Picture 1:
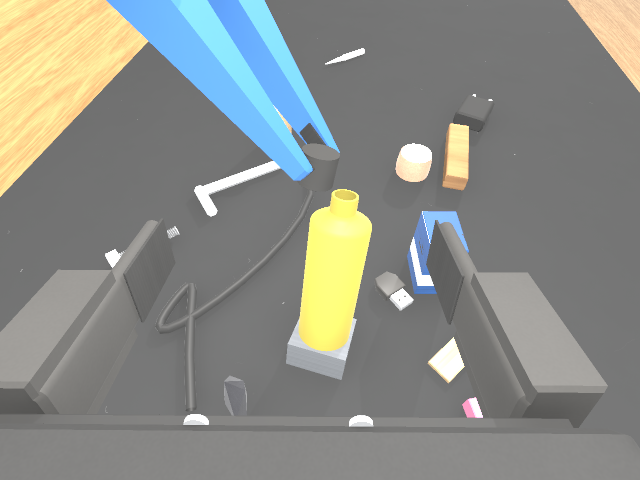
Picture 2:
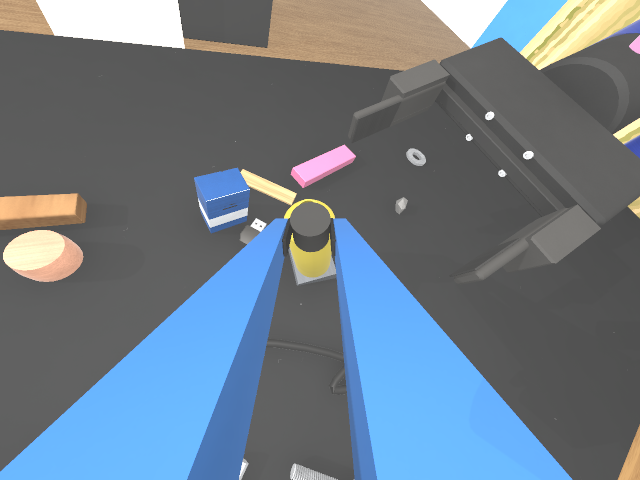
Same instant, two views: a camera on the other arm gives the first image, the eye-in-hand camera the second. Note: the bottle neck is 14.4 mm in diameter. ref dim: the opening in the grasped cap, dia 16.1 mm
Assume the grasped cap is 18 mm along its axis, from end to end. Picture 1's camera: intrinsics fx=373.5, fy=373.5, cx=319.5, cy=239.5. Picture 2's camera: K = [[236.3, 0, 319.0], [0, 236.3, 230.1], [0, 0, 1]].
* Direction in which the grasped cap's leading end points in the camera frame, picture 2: [0.00, 0.50, 0.87]
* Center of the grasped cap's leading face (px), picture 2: (311, 236)
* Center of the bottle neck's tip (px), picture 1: (345, 195)
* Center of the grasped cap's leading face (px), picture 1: (314, 182)
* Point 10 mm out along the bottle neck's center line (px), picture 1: (348, 177)
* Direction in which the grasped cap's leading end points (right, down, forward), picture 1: [-0.19, 0.79, 0.58]
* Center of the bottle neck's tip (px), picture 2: (308, 209)
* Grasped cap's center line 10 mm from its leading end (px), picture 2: (310, 226)
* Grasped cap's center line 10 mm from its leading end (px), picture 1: (318, 165)
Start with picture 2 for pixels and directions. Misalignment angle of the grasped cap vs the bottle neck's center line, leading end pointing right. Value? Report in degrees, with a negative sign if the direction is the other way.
-1
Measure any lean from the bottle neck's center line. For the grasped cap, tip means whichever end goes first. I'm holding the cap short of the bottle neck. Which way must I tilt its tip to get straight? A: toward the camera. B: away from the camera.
B
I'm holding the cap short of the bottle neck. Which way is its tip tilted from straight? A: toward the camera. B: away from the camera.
A
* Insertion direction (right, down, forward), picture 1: [-0.11, 0.83, 0.54]
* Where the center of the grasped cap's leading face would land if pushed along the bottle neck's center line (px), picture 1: (314, 186)
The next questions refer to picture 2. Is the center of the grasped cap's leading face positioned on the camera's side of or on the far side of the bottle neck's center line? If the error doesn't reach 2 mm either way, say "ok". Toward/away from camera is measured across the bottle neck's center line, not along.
Camera's side
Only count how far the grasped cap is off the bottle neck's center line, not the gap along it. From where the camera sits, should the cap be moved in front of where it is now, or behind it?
behind
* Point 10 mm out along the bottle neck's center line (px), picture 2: (307, 200)
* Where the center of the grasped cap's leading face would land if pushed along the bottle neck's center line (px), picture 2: (311, 237)
